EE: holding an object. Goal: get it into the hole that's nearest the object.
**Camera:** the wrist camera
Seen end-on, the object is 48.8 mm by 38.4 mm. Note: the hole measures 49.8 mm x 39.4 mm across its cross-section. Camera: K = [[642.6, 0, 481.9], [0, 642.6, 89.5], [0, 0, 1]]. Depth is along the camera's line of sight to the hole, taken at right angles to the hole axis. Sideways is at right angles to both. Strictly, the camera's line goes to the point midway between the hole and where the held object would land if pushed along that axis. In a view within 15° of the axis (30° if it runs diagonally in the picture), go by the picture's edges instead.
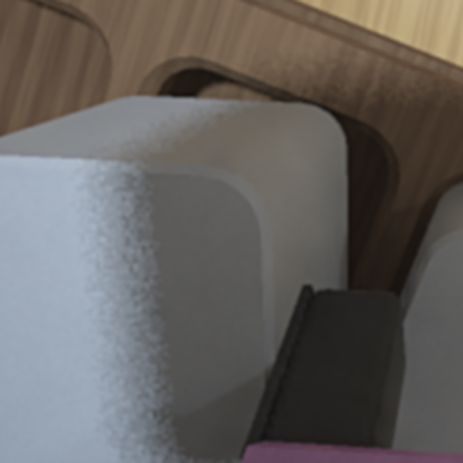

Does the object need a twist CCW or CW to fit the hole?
It needs a 20° twist CW.

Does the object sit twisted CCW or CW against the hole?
It sits twisted 20° CCW.
